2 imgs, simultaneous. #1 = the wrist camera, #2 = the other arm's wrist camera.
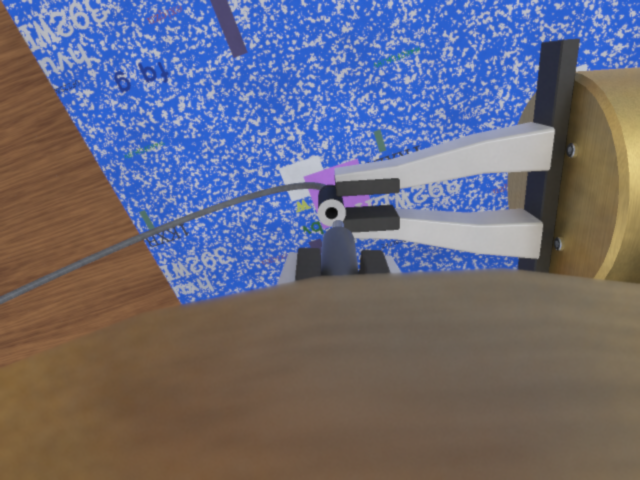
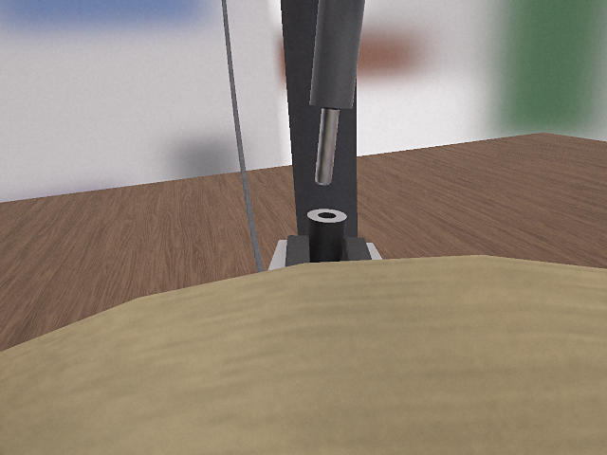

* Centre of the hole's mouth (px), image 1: [331, 213]
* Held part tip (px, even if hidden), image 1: [338, 225]
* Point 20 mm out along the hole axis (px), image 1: [333, 232]
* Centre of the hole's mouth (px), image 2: [326, 215]
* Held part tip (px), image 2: [322, 183]
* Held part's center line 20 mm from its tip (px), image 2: [331, 97]
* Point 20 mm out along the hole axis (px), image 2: [331, 135]
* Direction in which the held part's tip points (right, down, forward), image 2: [-0.09, 0.94, 0.33]
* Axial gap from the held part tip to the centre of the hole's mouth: 9 mm
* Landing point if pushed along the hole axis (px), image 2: [320, 217]
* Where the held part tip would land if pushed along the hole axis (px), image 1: [337, 217]
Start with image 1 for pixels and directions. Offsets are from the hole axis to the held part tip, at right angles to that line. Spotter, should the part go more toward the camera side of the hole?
Yes
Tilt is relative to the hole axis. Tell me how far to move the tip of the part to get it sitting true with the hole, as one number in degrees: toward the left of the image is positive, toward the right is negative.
2°
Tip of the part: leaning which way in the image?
Right
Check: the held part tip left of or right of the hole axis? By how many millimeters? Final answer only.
2 mm right
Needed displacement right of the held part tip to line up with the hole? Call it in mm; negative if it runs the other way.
-2
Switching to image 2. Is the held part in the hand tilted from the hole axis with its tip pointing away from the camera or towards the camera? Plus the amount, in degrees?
2° towards
